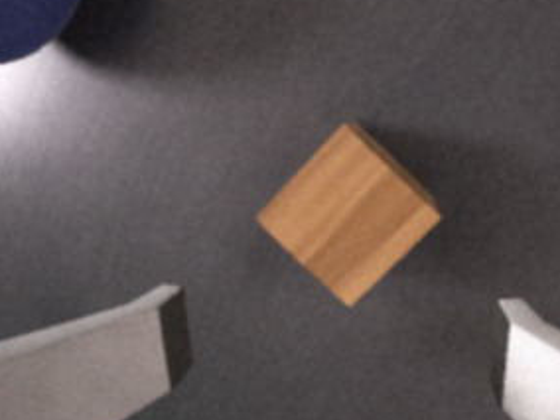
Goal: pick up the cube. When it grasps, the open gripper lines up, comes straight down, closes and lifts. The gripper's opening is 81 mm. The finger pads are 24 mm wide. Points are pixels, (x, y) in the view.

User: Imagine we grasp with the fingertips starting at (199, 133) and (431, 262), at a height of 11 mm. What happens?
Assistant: It's held firmly, and lifts cleanly.
